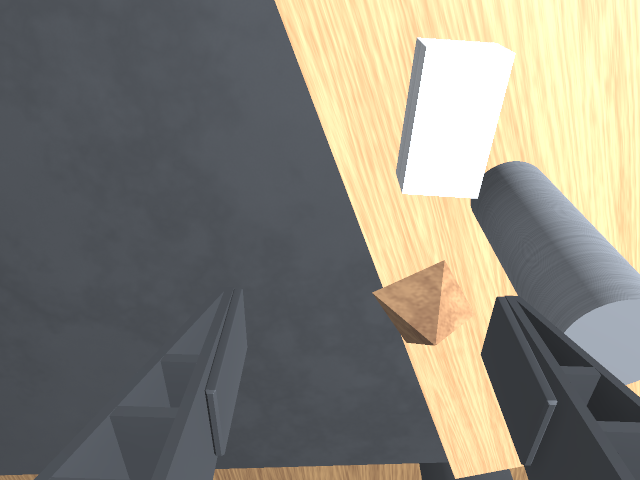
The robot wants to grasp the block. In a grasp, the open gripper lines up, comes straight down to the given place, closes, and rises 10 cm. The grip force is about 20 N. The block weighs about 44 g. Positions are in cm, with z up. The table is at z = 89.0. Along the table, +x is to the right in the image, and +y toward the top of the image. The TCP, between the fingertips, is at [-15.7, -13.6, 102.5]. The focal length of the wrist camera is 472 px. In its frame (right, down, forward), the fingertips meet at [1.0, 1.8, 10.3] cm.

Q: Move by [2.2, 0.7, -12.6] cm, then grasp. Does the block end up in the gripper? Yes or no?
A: No
